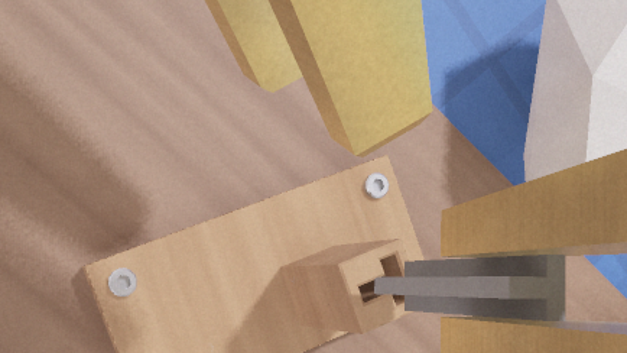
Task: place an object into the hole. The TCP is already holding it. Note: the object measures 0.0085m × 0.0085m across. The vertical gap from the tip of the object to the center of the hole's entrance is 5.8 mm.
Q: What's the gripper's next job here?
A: Roll the object 22 deg anticlockwise, as seen from its tail end. Then push it straight in.
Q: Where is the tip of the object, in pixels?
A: (397, 285)
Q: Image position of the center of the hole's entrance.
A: (383, 285)
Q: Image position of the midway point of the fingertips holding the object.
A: (472, 287)
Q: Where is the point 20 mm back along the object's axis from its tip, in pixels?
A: (455, 286)
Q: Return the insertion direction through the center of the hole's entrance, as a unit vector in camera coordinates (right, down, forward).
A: [-0.36, 0.02, 0.93]
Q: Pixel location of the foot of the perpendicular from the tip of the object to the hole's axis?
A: (397, 285)
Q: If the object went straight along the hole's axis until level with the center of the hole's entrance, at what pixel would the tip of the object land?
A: (383, 285)
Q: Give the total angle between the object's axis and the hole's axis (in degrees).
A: 0 deg
